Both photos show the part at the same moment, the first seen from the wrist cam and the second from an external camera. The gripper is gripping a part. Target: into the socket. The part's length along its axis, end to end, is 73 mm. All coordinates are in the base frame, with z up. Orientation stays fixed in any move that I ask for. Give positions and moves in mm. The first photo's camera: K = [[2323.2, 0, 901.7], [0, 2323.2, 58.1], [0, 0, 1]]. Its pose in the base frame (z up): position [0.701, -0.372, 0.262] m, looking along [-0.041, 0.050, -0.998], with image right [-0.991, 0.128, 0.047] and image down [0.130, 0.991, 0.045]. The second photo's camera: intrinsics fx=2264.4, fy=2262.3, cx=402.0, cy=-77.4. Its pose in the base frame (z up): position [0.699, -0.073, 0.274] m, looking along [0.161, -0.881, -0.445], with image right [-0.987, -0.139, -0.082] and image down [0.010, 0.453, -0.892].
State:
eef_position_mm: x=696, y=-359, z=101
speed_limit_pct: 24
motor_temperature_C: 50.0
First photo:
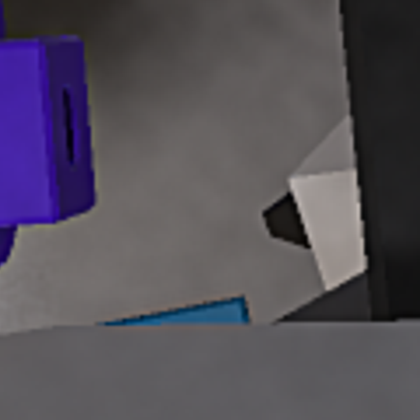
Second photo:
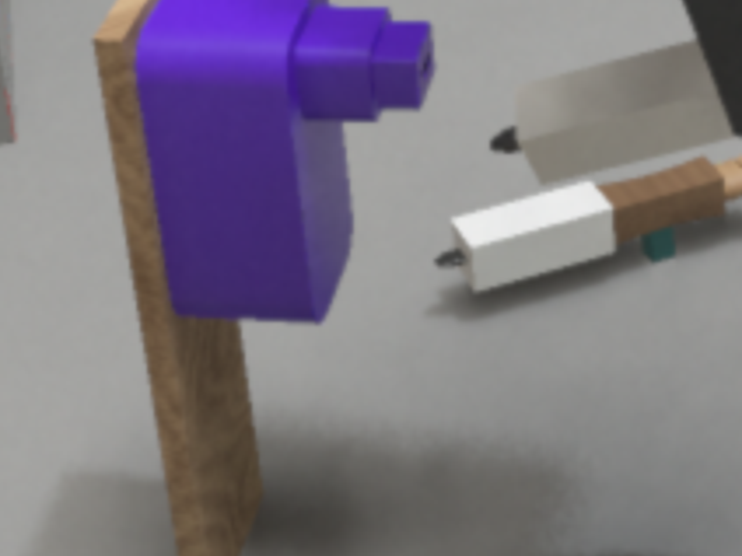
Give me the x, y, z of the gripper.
x=696, y=-359, z=101
